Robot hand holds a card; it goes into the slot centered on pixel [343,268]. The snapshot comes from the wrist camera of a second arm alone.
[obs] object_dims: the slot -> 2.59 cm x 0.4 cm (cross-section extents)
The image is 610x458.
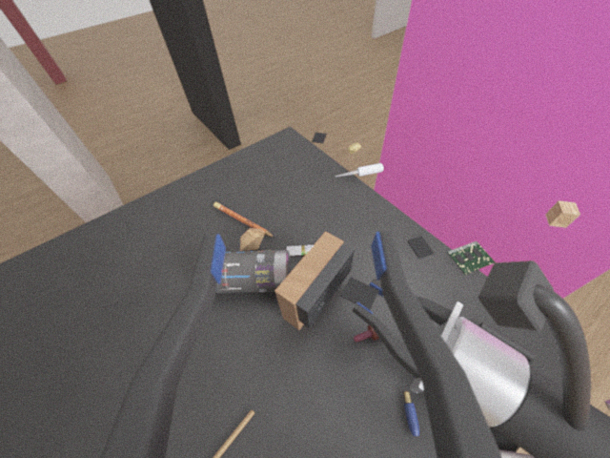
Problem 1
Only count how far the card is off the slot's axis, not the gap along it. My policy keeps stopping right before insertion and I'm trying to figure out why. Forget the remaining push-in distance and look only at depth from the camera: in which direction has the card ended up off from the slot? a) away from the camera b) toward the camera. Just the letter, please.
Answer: b
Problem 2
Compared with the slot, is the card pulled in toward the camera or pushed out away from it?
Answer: Pulled in
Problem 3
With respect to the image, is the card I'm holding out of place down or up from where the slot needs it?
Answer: down
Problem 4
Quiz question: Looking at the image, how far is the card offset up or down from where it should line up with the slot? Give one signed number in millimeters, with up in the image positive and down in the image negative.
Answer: -15.5 mm
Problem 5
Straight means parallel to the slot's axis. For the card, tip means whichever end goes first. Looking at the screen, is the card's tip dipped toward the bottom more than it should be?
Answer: Yes
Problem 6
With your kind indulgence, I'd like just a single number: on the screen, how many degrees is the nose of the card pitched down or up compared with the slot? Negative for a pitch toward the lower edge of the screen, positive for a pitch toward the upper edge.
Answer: -5°
